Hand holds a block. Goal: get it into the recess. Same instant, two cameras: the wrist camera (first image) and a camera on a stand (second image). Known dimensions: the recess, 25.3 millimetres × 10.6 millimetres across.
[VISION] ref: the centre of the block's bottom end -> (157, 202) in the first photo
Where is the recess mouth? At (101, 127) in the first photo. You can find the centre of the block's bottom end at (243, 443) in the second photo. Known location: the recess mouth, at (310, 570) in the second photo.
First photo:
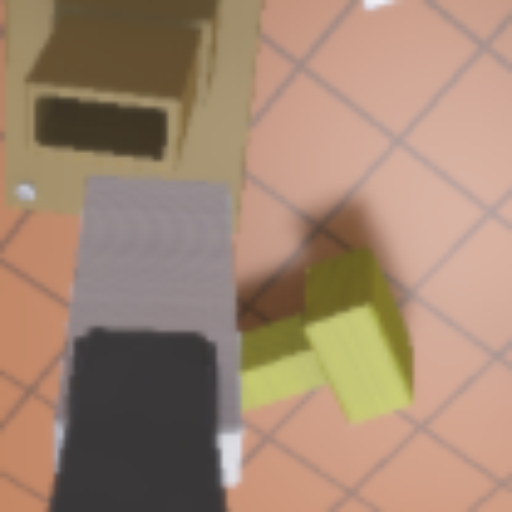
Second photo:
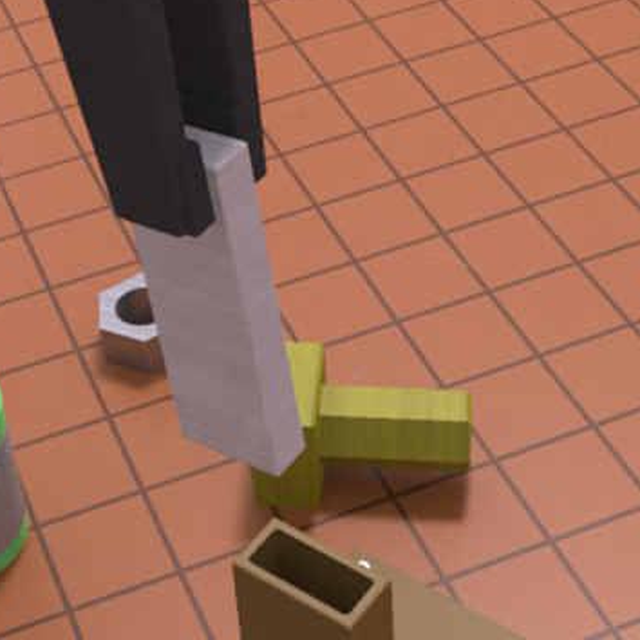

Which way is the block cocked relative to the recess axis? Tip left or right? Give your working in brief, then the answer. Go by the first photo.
Tip at (157, 202)
30 mm back along its center line: (154, 288)
If it were straight, that would be at (133, 286)
The difference has a component of 20.2 px right
At about 6.4 px/mm, that's 20.2 / 6.4 = 3.2 mm
Its rear end leans asin(3.2 / 30) = 6° that way, so its tip points left
=> Left
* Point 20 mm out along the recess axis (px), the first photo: (83, 171)
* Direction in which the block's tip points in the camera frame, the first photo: [-0.02, -0.58, 0.81]
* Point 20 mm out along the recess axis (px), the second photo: (305, 505)
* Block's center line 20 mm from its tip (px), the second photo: (227, 368)
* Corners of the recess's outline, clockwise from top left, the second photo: (276, 527), (376, 581), (347, 616), (246, 560)
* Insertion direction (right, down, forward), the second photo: [0.10, 0.81, 0.58]
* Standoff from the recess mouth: 29.0 mm
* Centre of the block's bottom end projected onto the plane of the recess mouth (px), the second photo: (254, 539)
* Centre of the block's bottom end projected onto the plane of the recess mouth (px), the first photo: (176, 136)

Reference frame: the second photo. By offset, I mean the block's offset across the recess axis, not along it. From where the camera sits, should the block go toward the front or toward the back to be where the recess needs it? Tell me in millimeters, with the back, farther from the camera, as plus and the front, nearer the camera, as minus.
-9.4 mm
